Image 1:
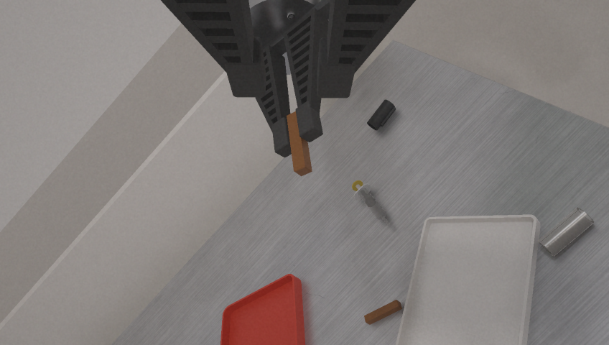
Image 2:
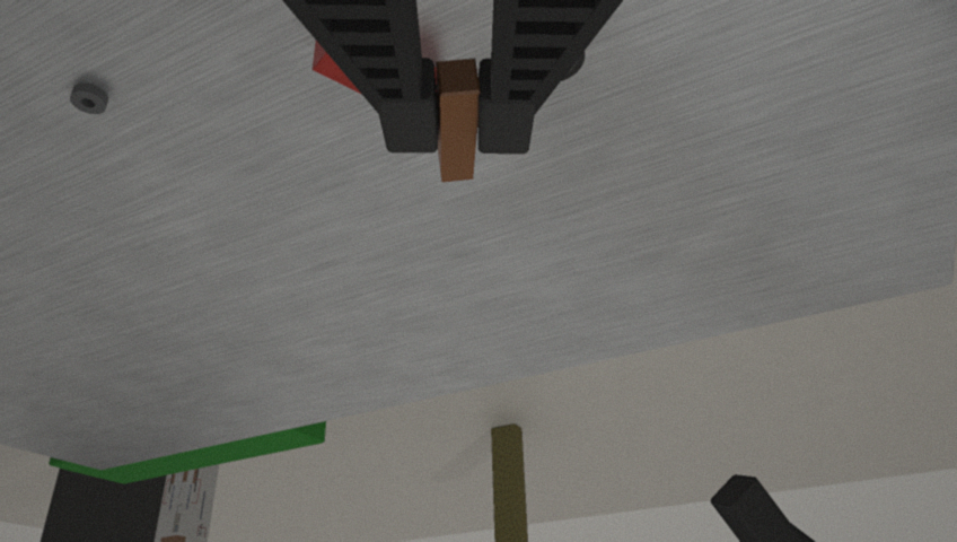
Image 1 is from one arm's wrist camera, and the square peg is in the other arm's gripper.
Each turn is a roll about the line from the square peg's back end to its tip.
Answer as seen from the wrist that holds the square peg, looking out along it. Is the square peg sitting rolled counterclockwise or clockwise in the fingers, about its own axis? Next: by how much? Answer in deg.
7 degrees counterclockwise
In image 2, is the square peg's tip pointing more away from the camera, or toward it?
Away
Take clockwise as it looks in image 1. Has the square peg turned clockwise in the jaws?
Yes
